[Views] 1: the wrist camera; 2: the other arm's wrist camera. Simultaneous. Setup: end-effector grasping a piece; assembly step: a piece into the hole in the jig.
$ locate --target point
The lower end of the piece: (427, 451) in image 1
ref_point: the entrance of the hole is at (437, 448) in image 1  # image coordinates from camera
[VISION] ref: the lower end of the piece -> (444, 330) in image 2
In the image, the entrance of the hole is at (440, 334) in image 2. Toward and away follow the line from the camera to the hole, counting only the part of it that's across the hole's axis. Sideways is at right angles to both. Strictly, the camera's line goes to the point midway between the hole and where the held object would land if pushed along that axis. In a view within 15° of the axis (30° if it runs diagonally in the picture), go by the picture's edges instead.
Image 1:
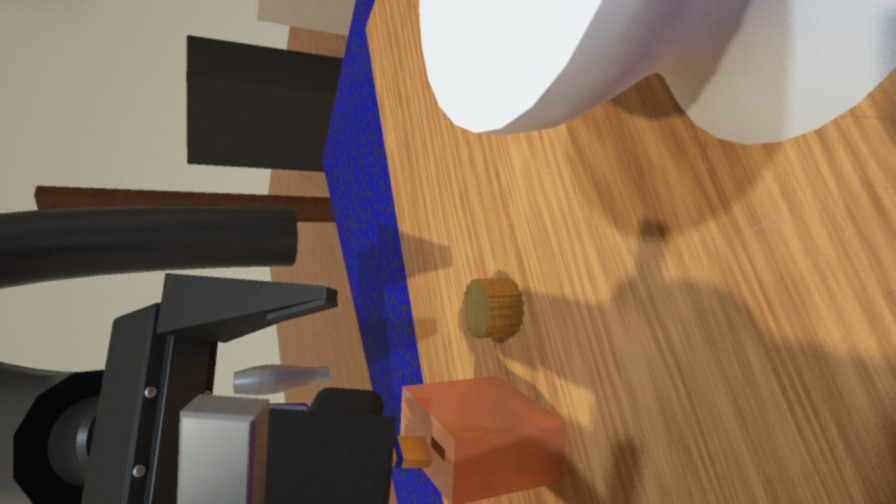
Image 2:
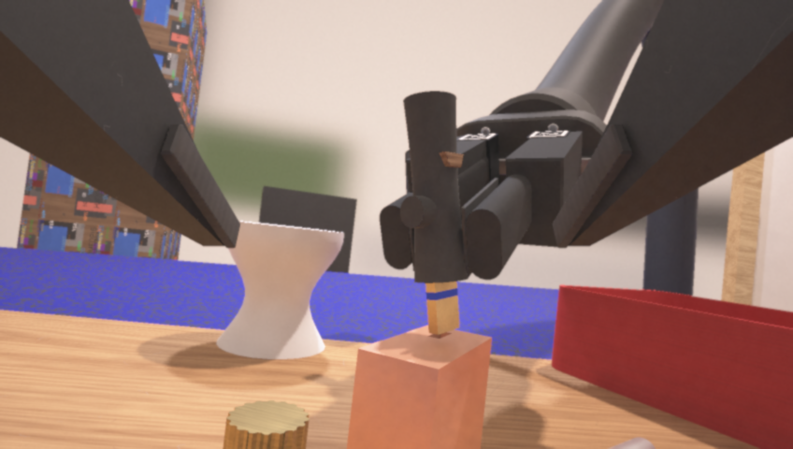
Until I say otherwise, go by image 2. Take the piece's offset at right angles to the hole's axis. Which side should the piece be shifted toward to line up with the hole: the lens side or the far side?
the far side

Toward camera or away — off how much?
3.9 mm toward the camera.

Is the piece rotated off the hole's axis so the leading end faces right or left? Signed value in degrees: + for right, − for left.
10

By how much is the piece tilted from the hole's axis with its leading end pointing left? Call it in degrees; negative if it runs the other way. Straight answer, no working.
-10

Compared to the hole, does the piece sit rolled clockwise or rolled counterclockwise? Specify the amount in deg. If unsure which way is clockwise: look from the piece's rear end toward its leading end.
17° clockwise

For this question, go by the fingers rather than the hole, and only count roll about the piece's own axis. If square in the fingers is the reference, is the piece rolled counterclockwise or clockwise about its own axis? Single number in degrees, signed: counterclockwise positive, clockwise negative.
-17

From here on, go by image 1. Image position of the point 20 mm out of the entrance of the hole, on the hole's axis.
(381, 457)

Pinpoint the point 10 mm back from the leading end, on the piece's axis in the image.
(399, 451)

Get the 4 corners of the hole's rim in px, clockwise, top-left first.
(431, 435), (445, 450), (444, 462), (430, 446)

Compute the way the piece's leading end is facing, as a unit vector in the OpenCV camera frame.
[0.92, 0.16, 0.37]

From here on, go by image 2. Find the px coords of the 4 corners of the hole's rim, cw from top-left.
(427, 336), (440, 330), (452, 333), (439, 338)

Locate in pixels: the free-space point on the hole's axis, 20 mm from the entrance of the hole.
(446, 272)

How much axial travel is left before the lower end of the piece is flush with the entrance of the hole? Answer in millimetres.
2.3 mm

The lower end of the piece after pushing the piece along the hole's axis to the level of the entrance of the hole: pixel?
(443, 337)

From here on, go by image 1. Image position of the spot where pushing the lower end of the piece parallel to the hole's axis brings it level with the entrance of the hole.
(433, 450)
